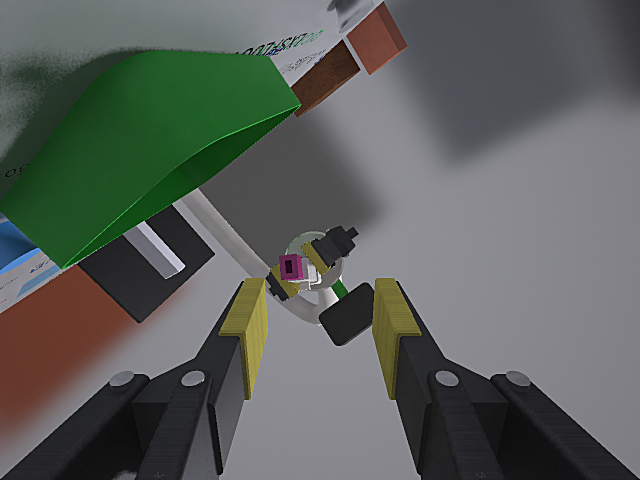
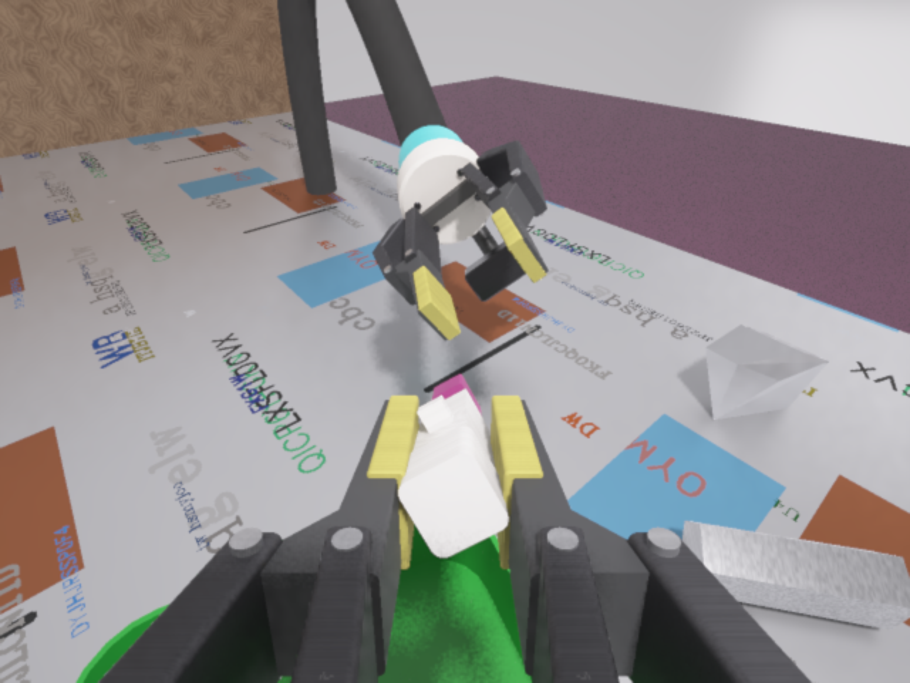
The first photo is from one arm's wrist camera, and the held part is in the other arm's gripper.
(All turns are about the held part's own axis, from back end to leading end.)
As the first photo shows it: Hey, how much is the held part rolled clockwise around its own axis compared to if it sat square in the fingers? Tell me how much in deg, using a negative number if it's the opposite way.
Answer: 29
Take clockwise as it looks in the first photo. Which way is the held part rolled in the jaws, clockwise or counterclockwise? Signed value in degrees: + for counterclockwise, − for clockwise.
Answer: -29
